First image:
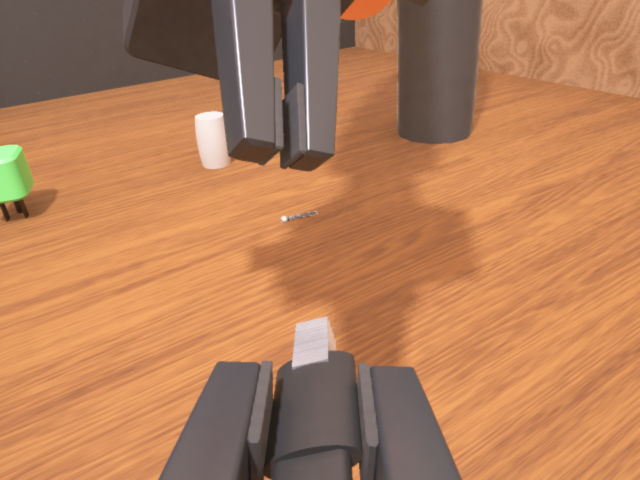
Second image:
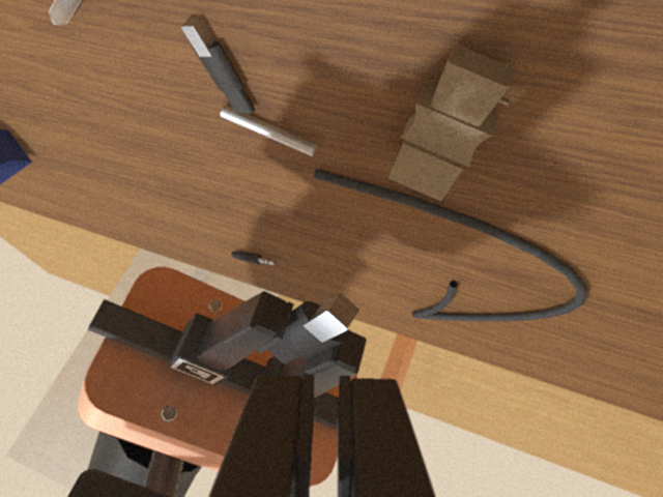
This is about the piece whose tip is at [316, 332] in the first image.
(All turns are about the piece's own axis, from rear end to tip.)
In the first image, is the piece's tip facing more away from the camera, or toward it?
away

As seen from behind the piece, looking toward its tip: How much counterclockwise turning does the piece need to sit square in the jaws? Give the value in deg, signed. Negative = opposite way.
-18

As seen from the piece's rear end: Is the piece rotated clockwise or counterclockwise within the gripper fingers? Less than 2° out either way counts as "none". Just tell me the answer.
counterclockwise

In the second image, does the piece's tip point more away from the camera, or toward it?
toward
